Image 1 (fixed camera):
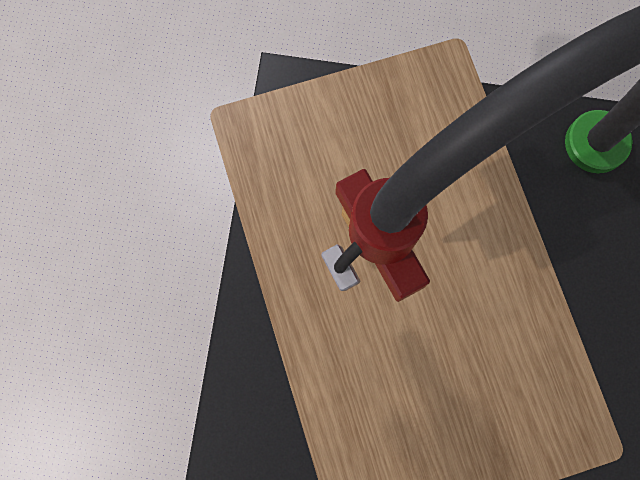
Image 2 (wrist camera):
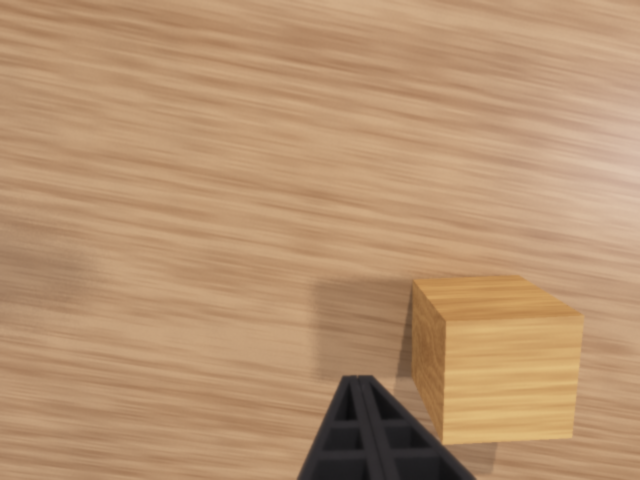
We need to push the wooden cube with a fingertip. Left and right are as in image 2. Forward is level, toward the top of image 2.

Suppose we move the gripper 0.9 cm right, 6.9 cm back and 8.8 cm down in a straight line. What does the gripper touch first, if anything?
Nothing
